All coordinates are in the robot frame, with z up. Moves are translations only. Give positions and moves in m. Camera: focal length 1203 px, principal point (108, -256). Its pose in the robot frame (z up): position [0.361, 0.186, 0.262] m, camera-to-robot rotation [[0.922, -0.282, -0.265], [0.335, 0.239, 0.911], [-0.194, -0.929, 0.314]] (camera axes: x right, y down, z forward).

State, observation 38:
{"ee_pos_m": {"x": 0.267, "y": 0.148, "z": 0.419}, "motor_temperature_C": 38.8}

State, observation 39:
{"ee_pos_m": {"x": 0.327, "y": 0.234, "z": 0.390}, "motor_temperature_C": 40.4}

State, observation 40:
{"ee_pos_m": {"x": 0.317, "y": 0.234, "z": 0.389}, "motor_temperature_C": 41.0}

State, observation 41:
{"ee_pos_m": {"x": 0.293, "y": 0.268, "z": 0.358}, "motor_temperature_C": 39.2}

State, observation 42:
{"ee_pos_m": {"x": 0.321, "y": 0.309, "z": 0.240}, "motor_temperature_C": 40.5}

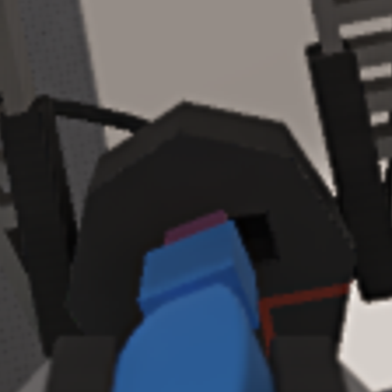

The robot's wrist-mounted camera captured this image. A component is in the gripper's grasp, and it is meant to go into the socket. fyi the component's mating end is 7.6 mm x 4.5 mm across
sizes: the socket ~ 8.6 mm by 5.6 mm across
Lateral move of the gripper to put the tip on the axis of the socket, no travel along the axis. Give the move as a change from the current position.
{"x": 0.004, "y": 0.001, "z": -0.002}
